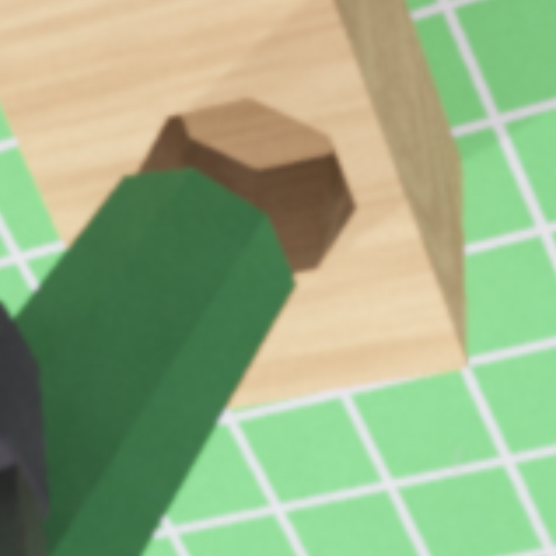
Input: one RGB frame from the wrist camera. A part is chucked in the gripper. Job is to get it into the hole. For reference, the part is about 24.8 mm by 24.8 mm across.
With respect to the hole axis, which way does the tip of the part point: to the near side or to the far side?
near side

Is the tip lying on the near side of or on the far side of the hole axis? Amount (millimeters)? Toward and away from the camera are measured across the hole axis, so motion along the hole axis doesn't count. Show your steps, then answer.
Tip at (199, 249), hole at (243, 193)
Gap along the axis ≈ 5.5 mm
Pushed straight in, it lands at (204, 223)
Its miss has a component of 37.4 px to the far side
Scale that way ≈ 6.52 px/mm
Offset = 37.4 / 6.52 = 5.7 mm
Answer: far side, 5.7 mm

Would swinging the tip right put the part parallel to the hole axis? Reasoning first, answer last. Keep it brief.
Tip at (199, 249)
30 mm back along its center line: (89, 413)
If it were straight, that would be at (163, 414)
The difference has a component of 72.9 px left
At about 9.19 px/mm, that's 72.9 / 9.19 = 7.9 mm
Its tail end leans asin(7.9 / 30) = 15° that way, so its tip points right
Answer: no

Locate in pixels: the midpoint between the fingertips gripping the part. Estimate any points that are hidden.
(41, 486)

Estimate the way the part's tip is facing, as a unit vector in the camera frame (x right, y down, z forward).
[0.46, -0.44, 0.77]

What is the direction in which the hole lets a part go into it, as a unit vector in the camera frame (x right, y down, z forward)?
[0.20, -0.40, 0.89]

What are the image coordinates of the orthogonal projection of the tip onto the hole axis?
(238, 219)
